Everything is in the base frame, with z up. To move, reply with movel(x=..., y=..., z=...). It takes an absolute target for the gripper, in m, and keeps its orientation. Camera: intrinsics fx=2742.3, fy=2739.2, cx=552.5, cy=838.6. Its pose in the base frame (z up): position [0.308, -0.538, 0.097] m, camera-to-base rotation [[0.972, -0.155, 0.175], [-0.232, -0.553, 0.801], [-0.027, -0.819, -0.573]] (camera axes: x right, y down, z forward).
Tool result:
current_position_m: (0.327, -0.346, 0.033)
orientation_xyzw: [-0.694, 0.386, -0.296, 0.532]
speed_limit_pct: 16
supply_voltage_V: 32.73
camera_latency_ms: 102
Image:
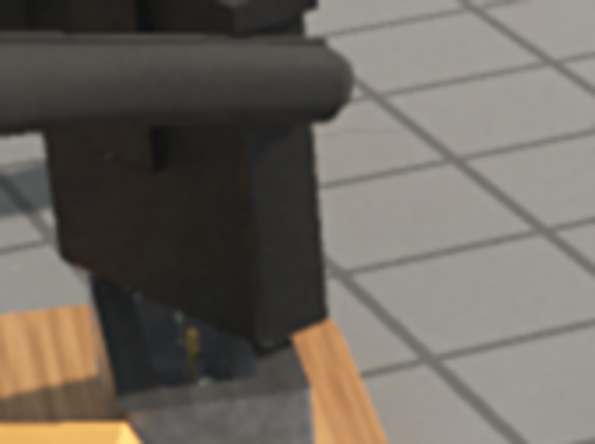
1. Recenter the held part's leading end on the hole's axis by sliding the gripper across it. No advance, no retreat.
movel(x=0.327, y=-0.348, z=0.033)
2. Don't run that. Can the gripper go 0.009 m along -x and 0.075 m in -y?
movel(x=0.318, y=-0.421, z=0.033)
